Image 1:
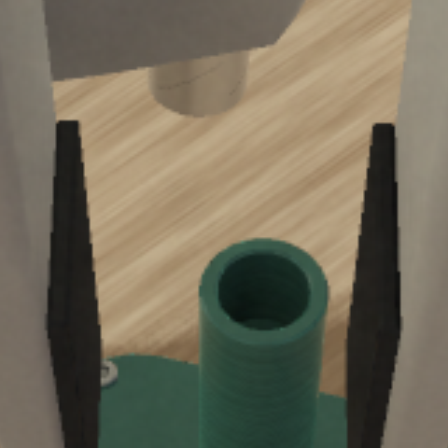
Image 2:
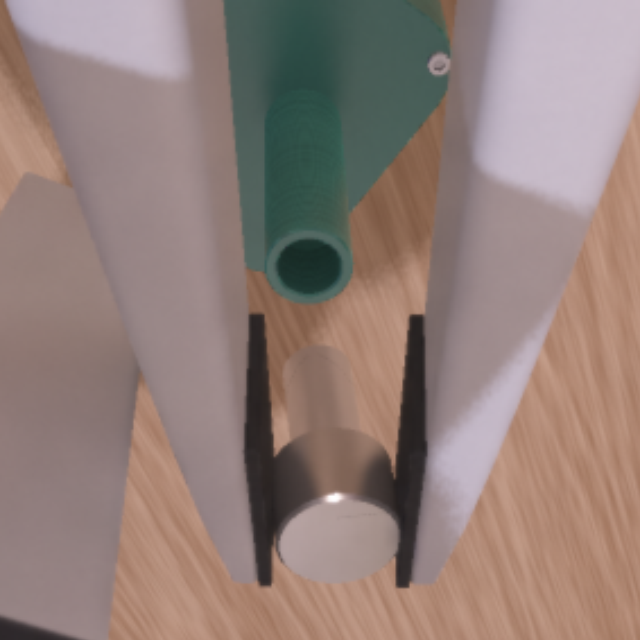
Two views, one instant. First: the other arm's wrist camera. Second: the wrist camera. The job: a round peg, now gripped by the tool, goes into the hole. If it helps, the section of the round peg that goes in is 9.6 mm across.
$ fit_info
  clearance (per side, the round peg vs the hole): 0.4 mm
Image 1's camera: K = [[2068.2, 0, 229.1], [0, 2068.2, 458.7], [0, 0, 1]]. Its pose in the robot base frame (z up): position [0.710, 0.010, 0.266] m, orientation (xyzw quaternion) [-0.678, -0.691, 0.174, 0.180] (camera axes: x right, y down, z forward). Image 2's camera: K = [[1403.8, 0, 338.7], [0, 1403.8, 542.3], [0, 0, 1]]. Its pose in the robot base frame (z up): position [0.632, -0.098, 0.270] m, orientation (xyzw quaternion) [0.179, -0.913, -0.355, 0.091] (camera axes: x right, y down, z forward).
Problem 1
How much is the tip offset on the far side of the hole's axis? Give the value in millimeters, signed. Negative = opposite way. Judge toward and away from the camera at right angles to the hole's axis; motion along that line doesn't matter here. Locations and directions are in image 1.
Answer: -2.9
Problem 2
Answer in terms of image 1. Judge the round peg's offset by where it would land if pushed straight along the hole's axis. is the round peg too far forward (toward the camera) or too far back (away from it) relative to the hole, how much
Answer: too far forward, 2.9 mm
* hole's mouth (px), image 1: (264, 289)
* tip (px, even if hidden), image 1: (196, 89)
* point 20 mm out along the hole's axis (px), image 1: (269, 182)
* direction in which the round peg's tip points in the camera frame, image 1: [-0.06, 0.55, 0.83]
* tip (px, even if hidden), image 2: (316, 365)
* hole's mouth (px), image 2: (308, 268)
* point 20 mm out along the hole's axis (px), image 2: (311, 338)
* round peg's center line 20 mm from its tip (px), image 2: (329, 463)
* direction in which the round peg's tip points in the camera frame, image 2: [-0.10, -0.73, 0.68]
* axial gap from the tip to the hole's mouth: 38.3 mm
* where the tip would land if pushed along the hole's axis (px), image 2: (310, 224)
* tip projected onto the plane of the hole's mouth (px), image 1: (196, 309)
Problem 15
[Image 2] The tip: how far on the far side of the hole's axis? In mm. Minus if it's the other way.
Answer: -8.1
